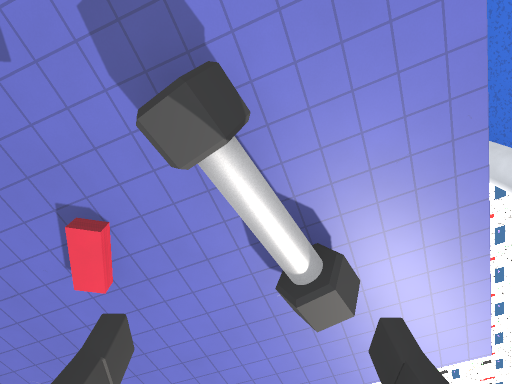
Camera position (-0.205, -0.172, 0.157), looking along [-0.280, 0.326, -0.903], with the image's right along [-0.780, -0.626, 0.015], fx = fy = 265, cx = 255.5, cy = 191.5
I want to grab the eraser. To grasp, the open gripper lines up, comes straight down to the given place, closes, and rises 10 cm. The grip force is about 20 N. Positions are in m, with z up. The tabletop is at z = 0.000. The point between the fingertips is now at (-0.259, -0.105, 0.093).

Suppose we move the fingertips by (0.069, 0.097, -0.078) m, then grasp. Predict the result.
The fingers miss it, and close on air.

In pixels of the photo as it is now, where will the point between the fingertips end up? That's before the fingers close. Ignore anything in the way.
(82, 262)

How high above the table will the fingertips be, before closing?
0.015 m
